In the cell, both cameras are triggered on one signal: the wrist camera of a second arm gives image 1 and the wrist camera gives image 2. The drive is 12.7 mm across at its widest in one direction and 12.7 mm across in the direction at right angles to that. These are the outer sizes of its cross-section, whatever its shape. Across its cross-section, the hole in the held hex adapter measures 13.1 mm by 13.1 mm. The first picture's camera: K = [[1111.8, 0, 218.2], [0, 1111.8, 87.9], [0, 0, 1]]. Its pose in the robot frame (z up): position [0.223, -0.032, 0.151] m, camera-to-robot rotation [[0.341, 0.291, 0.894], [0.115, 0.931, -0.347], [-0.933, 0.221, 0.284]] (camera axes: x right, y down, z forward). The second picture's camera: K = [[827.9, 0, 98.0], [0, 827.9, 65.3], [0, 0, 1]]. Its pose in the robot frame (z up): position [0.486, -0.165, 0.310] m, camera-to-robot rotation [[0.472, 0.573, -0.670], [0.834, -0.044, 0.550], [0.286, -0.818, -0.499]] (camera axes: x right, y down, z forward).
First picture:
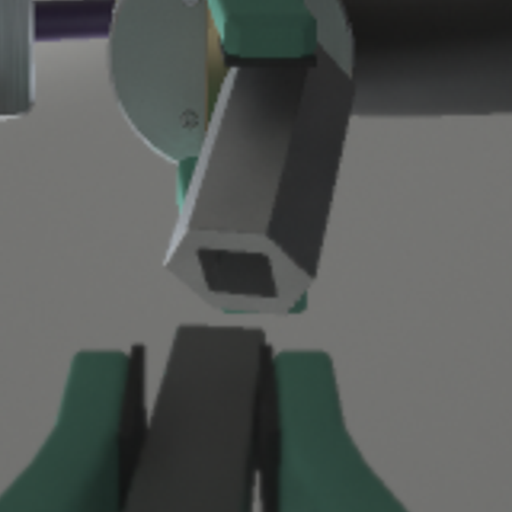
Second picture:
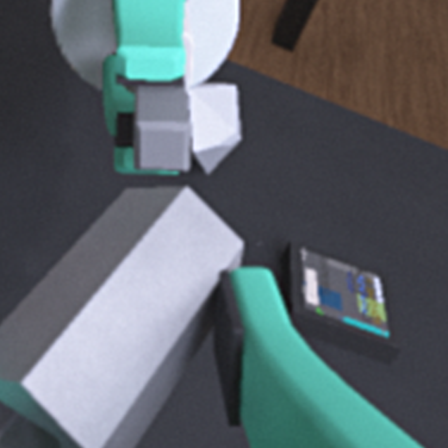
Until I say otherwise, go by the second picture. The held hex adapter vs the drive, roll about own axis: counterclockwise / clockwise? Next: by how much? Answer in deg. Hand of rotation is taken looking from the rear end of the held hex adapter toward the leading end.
4.9 degrees clockwise
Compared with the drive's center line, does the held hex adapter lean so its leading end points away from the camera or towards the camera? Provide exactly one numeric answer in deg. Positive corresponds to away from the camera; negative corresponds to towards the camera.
-6.7
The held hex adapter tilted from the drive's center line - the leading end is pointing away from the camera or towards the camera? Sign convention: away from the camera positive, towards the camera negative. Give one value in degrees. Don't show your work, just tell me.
-6.7
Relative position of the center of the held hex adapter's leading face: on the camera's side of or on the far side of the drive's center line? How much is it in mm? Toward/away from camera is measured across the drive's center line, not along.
0.3 mm to the camera's side
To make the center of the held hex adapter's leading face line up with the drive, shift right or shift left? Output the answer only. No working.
left
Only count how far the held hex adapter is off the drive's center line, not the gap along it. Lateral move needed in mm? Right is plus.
-2.4 mm
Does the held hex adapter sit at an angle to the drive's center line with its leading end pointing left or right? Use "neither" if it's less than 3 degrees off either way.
right
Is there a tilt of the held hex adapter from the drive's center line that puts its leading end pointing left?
no
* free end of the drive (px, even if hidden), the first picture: (221, 361)
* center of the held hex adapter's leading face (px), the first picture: (237, 273)
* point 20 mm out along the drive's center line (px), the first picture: (233, 301)
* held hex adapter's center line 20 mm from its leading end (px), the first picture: (261, 186)
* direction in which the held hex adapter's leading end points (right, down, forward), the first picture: [-0.23, 0.70, -0.67]
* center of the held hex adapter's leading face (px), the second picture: (180, 241)
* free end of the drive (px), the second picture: (162, 149)
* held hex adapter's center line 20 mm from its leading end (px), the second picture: (124, 312)
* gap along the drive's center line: 36.1 mm
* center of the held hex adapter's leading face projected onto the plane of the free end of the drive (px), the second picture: (172, 147)
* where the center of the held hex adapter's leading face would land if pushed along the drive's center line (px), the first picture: (217, 376)
